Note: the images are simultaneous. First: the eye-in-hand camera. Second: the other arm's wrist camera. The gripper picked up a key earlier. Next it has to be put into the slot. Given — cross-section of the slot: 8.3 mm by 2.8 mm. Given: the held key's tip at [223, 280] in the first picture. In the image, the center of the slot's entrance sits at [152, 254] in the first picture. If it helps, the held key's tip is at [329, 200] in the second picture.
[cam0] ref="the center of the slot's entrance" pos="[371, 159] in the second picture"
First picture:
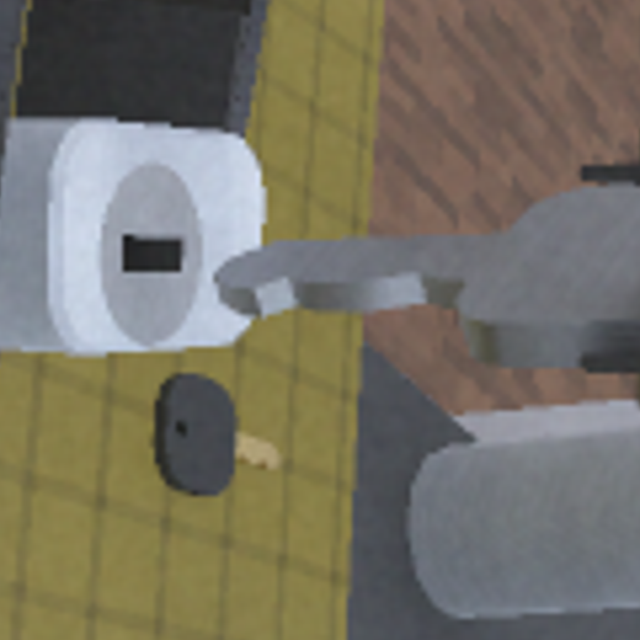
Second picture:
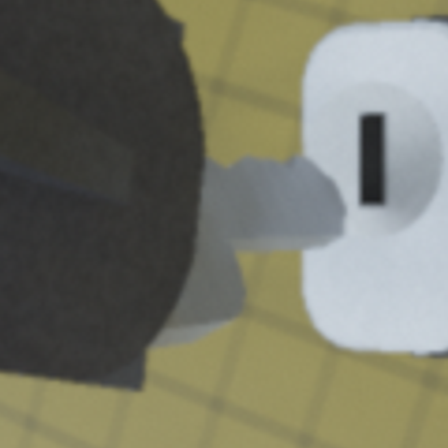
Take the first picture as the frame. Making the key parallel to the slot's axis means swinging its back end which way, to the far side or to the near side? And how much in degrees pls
1° to the far side

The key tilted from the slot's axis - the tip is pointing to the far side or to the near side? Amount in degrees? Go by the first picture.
1° to the far side

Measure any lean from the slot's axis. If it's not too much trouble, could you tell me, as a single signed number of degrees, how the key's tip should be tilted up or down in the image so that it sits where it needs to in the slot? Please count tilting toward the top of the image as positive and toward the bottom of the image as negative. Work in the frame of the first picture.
+3°

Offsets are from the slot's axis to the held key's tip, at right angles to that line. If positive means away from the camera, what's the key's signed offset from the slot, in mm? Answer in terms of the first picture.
+3.6 mm

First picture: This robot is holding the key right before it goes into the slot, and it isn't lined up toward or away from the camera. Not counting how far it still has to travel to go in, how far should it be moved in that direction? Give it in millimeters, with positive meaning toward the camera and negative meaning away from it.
+3.6 mm

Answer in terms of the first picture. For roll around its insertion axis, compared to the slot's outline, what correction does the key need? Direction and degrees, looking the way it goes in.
Clockwise 28°

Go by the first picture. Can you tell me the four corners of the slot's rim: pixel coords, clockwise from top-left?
[121, 235], [182, 236], [181, 272], [120, 273]

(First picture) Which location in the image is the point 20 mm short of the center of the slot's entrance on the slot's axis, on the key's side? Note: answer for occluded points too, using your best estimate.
[383, 260]

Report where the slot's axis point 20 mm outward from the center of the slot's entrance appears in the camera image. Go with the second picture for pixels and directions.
[250, 155]

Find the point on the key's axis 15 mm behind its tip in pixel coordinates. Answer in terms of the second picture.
[243, 198]

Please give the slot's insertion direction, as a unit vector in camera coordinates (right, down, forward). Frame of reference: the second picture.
[0.41, 0.00, 0.91]

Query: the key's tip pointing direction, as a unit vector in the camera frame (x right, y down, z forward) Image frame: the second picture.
[0.36, 0.02, 0.93]

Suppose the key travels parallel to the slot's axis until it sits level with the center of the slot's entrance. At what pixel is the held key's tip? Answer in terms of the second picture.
[352, 200]

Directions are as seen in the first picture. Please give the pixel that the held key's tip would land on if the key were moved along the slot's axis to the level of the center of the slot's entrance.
[177, 279]
